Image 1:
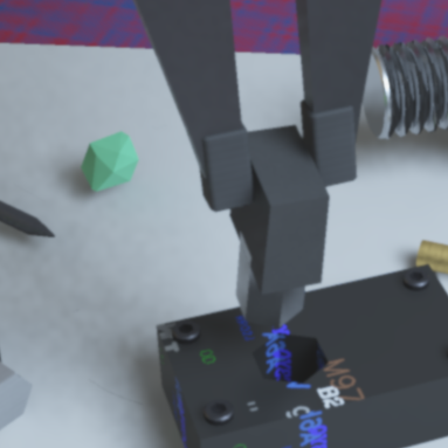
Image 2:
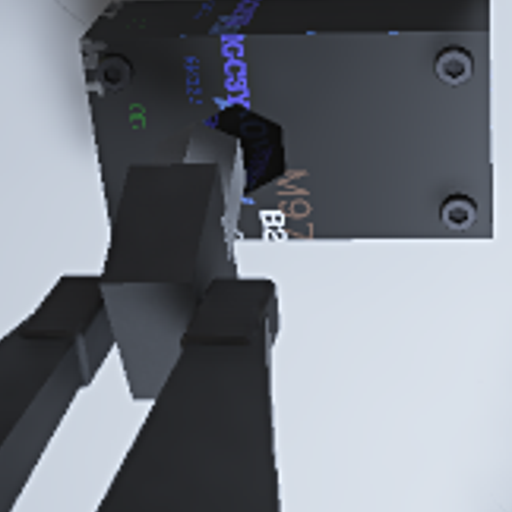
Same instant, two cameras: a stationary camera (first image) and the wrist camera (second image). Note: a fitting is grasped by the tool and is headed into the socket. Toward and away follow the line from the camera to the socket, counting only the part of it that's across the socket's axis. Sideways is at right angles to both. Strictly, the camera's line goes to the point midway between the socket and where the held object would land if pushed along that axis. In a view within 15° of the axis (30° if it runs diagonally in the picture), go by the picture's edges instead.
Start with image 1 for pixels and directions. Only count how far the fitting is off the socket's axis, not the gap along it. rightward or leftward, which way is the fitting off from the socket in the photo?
leftward
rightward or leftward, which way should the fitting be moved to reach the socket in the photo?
rightward
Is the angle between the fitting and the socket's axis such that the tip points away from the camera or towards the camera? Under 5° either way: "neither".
Away
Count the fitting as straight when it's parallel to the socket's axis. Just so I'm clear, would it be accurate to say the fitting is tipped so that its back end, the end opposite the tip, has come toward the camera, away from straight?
Yes
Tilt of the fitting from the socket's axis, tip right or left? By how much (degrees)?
Left, 5°
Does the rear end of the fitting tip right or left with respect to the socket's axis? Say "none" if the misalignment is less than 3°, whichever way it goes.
Right
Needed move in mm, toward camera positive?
4 mm
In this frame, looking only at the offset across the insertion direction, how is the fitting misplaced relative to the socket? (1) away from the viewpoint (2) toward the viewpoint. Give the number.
1
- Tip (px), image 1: (268, 304)
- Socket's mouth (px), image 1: (290, 357)
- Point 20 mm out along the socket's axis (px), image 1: (289, 287)
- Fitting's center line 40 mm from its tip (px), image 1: (283, 168)
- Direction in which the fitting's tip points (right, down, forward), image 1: [-0.13, 0.70, 0.70]
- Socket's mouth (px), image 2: (239, 150)
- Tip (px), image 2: (202, 158)
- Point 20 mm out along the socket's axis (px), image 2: (216, 208)
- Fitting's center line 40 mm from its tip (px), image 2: (161, 337)
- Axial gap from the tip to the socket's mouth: 12 mm
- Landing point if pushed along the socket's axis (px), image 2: (218, 124)
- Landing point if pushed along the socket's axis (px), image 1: (270, 347)
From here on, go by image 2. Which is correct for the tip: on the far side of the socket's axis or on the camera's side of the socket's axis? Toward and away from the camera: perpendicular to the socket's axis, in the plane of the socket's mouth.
Camera's side
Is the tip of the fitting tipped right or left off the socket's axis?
Left
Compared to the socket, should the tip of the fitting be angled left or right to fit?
Right.
